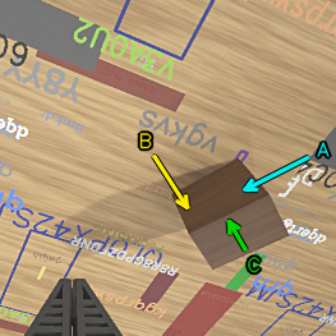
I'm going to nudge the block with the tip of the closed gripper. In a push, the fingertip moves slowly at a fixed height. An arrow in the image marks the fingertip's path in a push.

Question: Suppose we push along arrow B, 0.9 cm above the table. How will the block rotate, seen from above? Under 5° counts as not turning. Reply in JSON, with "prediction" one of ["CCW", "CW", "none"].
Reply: {"prediction": "CCW"}
